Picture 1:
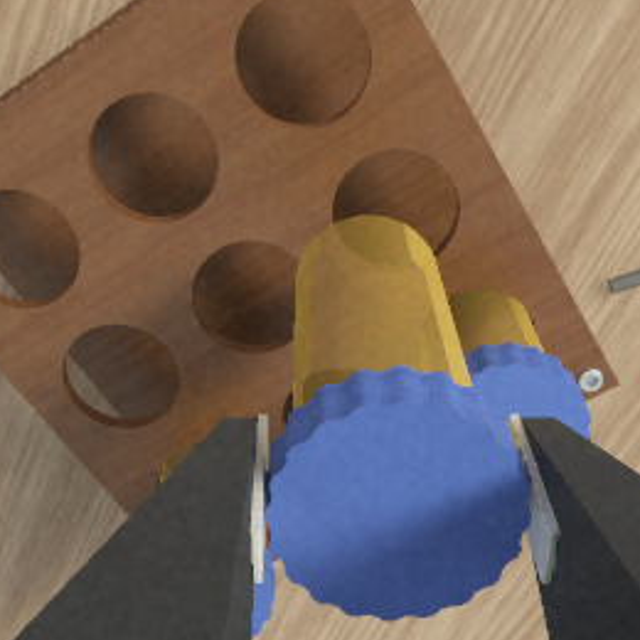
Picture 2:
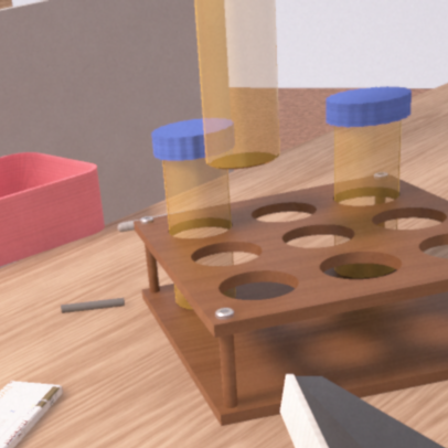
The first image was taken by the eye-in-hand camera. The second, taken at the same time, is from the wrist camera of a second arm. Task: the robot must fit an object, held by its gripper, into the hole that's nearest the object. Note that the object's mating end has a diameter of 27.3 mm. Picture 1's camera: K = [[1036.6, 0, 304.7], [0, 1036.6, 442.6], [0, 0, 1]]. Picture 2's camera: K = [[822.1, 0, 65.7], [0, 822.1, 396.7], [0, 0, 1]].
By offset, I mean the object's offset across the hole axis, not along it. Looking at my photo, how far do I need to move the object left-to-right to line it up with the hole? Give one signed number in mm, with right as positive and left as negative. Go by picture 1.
+8.4 mm
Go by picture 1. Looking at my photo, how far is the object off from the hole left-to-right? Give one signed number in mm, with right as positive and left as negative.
-8.4 mm
